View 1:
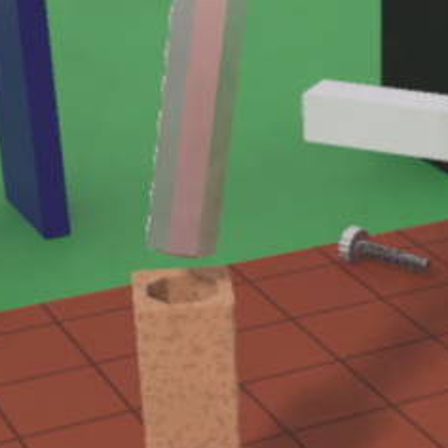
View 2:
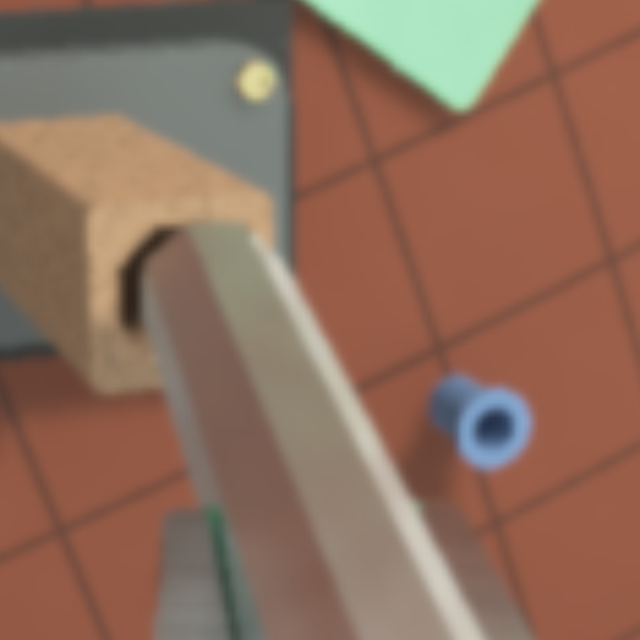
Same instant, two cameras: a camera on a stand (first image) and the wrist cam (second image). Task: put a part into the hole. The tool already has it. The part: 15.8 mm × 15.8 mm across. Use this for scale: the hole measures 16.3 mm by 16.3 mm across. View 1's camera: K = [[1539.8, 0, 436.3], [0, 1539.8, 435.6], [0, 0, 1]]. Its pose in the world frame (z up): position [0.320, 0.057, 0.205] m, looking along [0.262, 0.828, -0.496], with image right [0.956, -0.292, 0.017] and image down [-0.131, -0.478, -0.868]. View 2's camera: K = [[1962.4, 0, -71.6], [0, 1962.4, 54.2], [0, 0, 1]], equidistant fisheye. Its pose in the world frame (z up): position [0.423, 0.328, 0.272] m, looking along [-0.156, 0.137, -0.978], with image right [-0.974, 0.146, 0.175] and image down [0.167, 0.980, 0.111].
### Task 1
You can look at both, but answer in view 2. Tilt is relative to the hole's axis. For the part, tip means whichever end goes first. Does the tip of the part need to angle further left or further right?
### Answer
Further left
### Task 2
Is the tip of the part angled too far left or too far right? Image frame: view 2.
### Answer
Too far right
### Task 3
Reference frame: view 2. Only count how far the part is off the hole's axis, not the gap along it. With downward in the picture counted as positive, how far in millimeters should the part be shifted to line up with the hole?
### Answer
+3.3 mm
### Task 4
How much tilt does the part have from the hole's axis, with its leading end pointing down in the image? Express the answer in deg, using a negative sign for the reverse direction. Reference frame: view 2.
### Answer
-5.9
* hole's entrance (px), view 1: (182, 287)
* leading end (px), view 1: (180, 247)
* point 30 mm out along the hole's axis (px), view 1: (173, 166)
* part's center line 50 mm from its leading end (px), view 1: (206, 27)
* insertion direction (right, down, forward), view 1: [-0.02, 0.87, 0.50]
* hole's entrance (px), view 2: (183, 292)
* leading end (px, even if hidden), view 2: (211, 287)
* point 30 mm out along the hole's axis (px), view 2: (268, 357)
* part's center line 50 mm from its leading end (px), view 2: (287, 470)
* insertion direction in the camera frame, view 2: [-0.18, -0.11, 0.98]
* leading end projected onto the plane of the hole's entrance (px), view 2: (181, 265)
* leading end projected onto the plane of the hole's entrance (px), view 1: (184, 293)
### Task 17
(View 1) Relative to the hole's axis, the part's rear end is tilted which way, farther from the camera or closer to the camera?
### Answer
farther
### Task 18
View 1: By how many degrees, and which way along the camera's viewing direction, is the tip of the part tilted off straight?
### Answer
5.8° toward the camera
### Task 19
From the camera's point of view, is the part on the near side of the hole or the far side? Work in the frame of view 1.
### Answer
The near side.
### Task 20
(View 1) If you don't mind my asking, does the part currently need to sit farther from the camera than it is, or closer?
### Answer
farther
